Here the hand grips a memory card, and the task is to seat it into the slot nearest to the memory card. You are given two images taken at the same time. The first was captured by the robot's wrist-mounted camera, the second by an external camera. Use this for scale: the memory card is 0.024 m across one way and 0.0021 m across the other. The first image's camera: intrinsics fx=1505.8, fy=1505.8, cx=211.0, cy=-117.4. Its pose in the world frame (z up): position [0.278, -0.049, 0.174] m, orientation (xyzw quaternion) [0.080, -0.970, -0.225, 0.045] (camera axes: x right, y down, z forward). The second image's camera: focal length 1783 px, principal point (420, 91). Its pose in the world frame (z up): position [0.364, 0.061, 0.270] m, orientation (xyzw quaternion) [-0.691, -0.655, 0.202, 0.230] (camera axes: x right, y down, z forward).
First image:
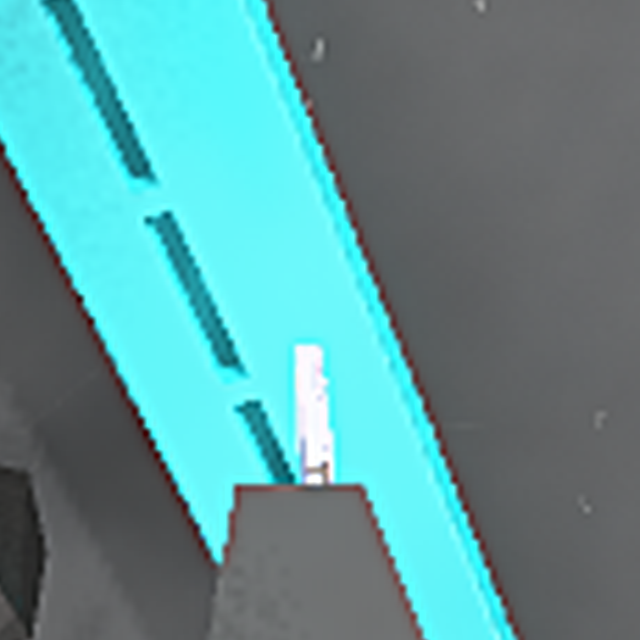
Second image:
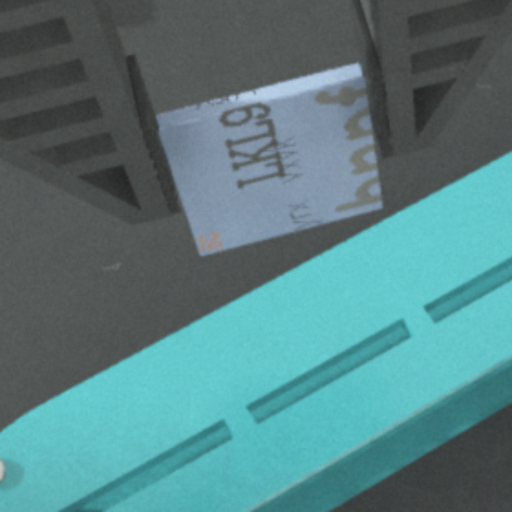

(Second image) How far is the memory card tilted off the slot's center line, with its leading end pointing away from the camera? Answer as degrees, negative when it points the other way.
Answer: 4
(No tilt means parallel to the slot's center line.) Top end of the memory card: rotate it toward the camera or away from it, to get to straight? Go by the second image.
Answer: Away
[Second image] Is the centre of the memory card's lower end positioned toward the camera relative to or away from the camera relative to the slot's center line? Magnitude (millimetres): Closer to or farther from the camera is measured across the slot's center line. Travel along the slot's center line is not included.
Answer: Away, 8.9 mm
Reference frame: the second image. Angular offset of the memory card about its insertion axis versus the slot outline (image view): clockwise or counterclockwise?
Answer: clockwise
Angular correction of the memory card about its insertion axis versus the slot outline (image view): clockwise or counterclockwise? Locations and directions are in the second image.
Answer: counterclockwise
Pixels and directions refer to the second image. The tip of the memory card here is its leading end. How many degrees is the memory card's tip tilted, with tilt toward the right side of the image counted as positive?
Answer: 4°
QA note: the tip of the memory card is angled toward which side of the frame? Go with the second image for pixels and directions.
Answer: Right
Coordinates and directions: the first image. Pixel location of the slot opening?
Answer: (197, 300)
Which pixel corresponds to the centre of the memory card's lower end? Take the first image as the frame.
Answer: (310, 449)
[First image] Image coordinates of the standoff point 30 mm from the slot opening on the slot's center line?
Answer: (212, 532)
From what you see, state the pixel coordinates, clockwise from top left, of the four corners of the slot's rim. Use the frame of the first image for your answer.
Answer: (142, 218), (171, 209), (249, 377), (222, 385)
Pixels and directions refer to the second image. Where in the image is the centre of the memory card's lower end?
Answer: (290, 225)
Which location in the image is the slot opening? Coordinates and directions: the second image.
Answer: (331, 370)
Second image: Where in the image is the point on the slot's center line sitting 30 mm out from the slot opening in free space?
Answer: (326, 258)
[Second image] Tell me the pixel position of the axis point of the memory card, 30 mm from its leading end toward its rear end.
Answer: (261, 104)
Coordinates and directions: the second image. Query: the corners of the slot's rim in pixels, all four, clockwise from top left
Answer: (245, 406), (402, 317), (415, 335), (257, 424)
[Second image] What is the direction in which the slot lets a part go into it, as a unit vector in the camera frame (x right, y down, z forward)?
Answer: [-0.02, 0.58, 0.81]
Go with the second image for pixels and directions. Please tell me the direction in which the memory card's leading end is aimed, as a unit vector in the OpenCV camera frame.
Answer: [0.05, 0.52, 0.85]
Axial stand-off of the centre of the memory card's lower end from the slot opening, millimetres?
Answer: 23.8 mm
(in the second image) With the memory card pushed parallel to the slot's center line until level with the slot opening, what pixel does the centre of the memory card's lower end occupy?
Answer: (296, 314)
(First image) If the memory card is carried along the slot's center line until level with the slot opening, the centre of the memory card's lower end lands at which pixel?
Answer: (285, 276)
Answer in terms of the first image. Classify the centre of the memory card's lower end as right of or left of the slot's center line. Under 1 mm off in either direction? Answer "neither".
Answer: Right
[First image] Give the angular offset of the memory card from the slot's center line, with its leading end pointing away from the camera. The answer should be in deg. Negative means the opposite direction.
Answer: 5
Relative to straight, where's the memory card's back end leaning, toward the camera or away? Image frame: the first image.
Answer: It's leaning toward the camera.
